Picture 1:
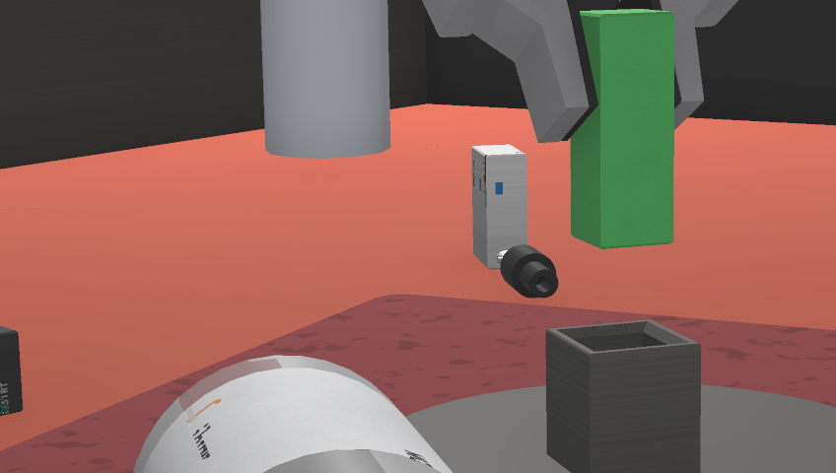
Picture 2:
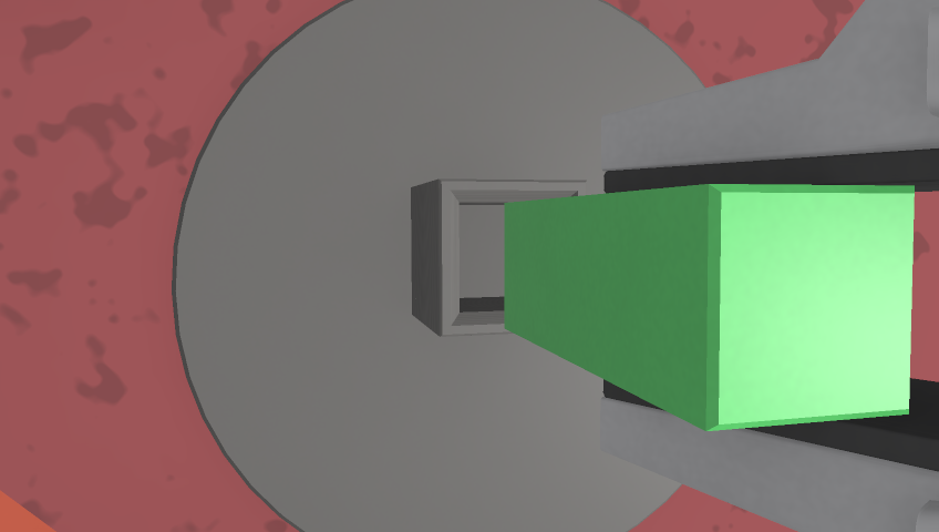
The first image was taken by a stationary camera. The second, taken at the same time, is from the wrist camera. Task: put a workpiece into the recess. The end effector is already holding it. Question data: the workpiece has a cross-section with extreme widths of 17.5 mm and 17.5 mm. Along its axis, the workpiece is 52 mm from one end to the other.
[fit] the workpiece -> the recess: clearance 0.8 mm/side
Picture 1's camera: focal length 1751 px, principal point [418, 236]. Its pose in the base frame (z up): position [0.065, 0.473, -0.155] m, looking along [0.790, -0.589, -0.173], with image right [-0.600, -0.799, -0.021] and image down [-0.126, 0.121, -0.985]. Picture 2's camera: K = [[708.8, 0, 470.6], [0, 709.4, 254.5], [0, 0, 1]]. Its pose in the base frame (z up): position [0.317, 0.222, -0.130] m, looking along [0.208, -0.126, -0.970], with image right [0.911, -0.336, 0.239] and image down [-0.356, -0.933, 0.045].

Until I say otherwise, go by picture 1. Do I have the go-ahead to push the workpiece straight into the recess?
Yes. It's lined up and straight, so guide it straight in.
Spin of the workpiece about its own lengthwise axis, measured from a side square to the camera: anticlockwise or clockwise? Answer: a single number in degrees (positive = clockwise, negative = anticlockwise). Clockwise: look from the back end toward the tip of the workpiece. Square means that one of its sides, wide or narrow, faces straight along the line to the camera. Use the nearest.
-23
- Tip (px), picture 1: [621, 240]
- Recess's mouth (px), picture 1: [621, 335]
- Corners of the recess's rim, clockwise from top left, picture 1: [567, 330], [642, 323], [677, 341], [599, 348]
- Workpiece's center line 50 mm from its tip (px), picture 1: [621, 18]
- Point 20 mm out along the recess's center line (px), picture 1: [621, 249]
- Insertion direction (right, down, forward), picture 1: [0.02, 0.98, 0.17]
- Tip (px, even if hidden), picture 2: [561, 264]
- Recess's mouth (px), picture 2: [515, 257]
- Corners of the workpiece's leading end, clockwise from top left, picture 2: [507, 207], [614, 207], [614, 319], [507, 323]
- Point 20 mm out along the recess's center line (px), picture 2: [556, 263]
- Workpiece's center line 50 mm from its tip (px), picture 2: [805, 303]
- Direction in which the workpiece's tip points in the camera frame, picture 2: [-0.24, -0.04, 0.97]
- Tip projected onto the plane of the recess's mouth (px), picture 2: [515, 257]
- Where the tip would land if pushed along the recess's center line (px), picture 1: [621, 335]
